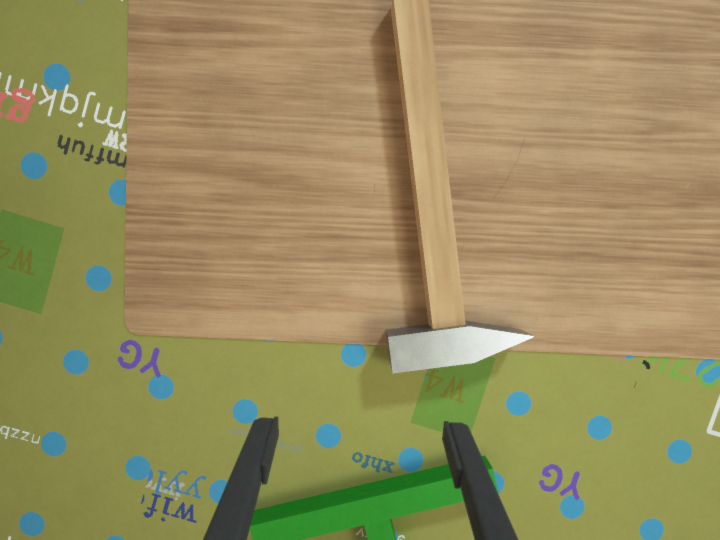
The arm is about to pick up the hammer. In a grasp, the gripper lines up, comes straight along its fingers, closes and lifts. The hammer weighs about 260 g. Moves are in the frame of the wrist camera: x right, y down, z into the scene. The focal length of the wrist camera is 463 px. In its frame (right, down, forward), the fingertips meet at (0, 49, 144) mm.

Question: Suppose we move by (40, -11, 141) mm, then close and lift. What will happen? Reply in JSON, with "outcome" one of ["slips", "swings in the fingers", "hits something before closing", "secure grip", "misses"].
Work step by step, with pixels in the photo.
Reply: Open fingertips: (384, 331) and (467, 333)
Their height above the table: -2 mm
Way in: a finger hits the hammer at (477, 357).
Answer: {"outcome": "hits something before closing"}

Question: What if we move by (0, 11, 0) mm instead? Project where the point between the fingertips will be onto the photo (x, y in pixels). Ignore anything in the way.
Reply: (361, 461)

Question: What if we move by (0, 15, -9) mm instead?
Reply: (359, 489)

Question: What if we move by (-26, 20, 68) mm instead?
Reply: (304, 419)
